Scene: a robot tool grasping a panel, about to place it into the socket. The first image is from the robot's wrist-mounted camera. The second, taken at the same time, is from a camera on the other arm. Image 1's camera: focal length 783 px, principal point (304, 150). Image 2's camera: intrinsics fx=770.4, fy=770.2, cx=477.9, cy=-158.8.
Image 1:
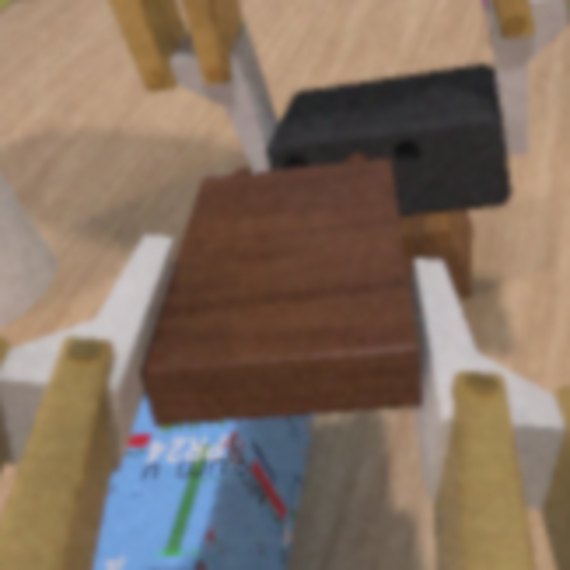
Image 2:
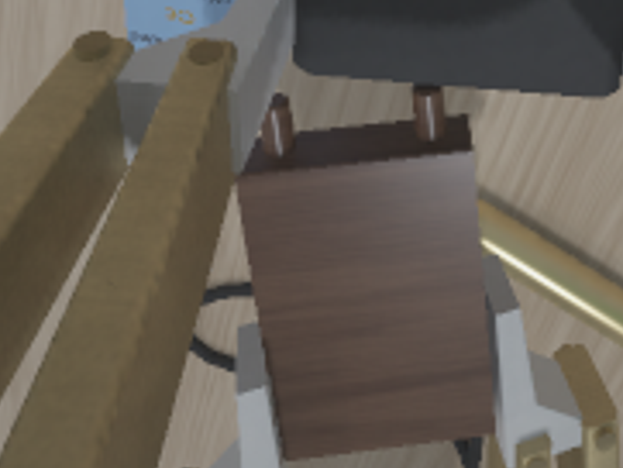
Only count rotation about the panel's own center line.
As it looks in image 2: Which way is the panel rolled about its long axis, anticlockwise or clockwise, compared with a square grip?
Clockwise
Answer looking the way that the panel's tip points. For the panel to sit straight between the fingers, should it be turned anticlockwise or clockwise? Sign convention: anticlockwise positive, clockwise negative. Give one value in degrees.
-12
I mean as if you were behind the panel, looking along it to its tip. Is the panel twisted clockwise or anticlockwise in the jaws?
Anticlockwise
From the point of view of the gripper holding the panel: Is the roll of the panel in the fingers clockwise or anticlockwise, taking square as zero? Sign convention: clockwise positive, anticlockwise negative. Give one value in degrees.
-12
